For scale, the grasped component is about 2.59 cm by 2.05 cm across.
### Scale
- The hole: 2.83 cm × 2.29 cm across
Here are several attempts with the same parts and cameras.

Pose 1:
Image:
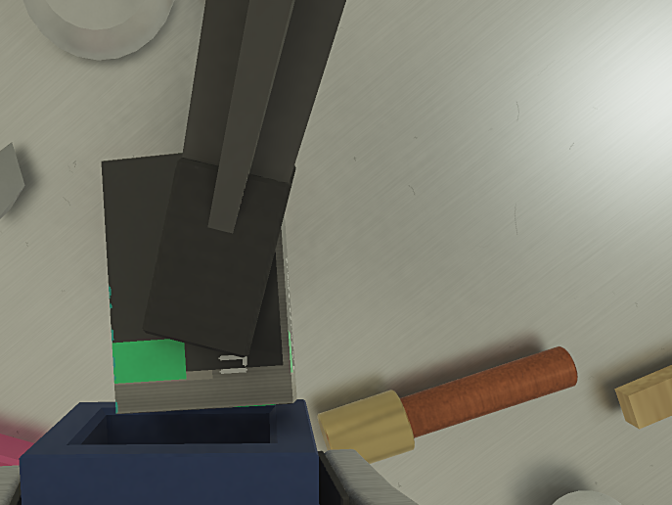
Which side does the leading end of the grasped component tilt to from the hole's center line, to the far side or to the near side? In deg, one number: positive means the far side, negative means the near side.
-11
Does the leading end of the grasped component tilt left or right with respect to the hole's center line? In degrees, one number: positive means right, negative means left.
2
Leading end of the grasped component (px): (212, 406)
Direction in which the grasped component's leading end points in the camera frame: [0.06, 1.00, -0.04]
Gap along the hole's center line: 2.7 mm

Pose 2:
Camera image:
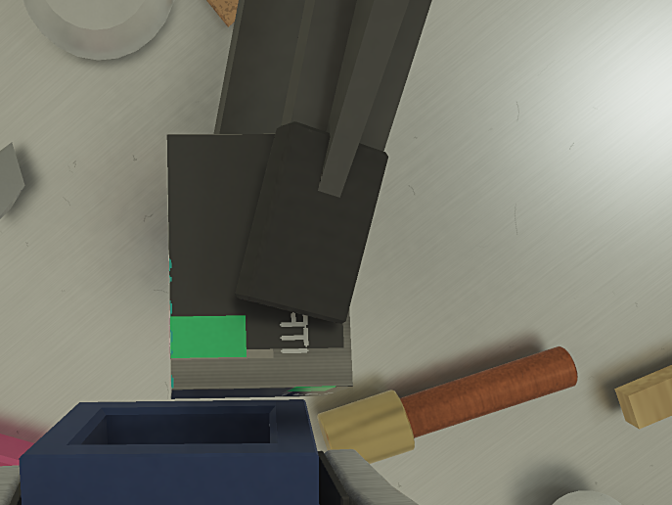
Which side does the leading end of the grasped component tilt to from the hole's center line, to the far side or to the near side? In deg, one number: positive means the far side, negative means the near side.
-15
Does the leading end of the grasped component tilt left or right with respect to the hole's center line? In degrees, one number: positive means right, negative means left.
0
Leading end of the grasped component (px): (254, 393)
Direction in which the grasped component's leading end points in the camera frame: [0.02, 0.99, -0.12]
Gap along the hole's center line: 5.0 mm

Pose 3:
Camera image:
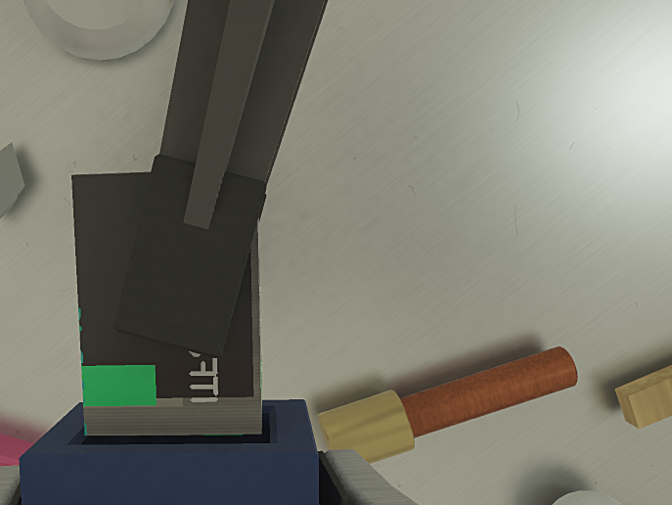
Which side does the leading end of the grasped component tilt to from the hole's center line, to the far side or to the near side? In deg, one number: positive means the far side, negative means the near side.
0
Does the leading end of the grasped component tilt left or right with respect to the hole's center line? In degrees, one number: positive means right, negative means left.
0
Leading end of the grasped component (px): (179, 419)
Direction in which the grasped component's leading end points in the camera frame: [0.03, 0.99, 0.15]
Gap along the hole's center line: 0.7 mm
